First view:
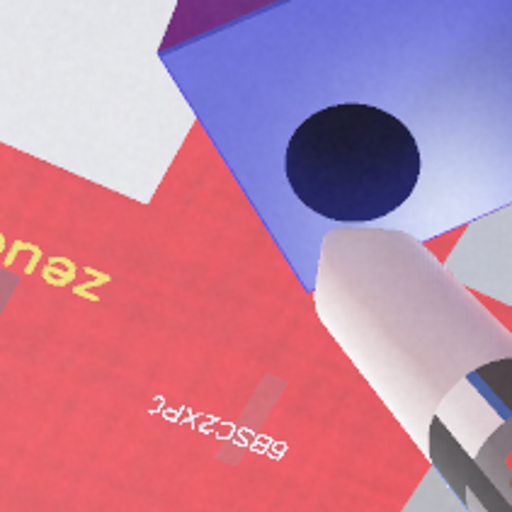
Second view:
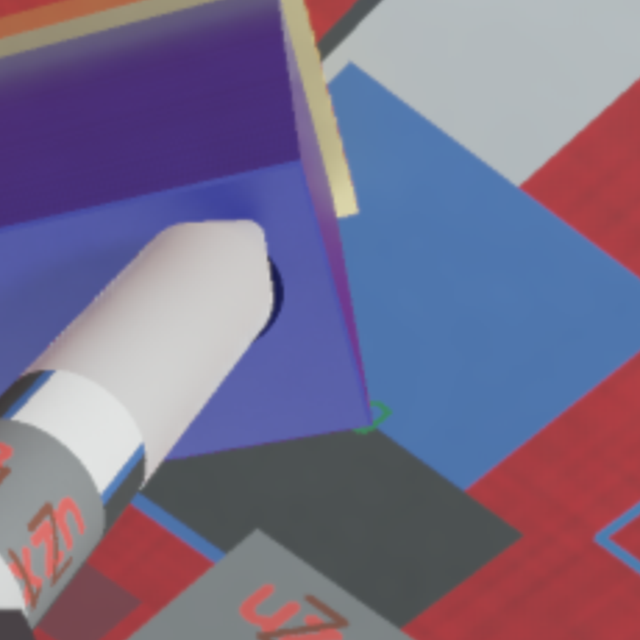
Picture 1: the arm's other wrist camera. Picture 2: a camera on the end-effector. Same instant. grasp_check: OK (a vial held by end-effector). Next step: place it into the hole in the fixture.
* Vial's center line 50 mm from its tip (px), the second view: (85, 424)
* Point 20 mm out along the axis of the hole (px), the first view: (350, 228)
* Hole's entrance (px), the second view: (211, 293)
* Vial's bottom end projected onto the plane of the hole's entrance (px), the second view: (247, 225)
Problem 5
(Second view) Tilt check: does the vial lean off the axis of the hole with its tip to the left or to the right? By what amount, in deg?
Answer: Right, 21°
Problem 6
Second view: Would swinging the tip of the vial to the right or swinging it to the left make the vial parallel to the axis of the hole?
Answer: Left
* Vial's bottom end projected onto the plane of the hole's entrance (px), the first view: (337, 232)
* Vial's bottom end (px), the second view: (248, 234)
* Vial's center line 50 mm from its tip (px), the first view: (482, 408)
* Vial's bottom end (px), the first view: (336, 241)
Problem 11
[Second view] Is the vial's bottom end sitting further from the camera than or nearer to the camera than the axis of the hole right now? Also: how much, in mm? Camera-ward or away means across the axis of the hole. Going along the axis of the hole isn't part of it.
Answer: Nearer, 10 mm
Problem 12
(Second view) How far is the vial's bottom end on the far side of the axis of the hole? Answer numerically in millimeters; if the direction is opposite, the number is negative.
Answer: -10
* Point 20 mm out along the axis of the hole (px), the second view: (212, 373)
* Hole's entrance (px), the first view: (353, 164)
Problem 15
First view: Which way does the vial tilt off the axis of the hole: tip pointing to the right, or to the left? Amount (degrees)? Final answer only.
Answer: Left, 21°
